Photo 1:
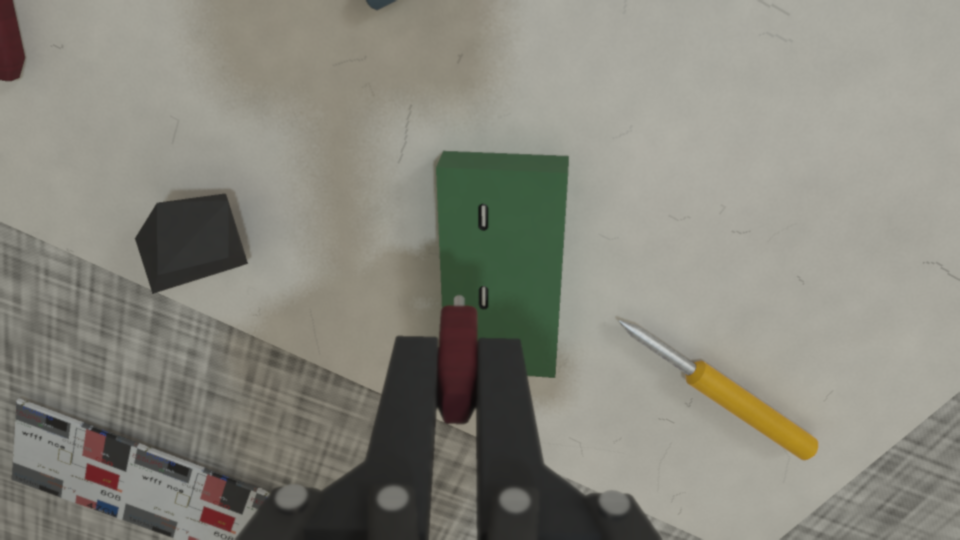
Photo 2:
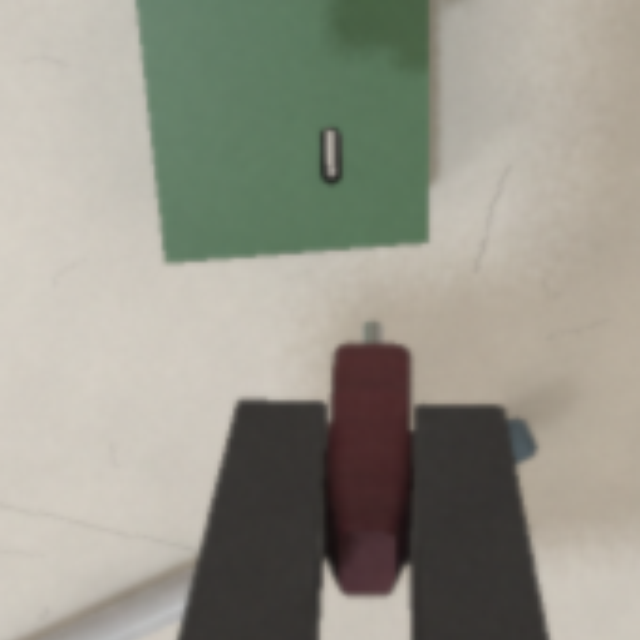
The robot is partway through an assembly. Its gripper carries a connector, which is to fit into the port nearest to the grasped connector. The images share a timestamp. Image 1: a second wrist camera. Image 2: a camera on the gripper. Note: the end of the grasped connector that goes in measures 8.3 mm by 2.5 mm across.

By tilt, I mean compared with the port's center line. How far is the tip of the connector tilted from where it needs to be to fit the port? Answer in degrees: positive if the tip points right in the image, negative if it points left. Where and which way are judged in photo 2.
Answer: +7.5°
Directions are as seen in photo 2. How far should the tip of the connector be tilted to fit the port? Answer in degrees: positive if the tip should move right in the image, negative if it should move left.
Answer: -7.5°
